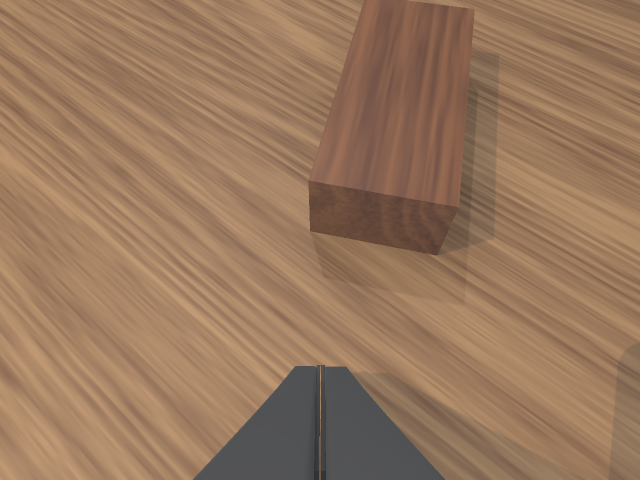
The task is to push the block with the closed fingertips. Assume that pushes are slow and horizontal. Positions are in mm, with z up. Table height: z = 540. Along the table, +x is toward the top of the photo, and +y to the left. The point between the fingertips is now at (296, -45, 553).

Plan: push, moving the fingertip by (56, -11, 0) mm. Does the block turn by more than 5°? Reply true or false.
false
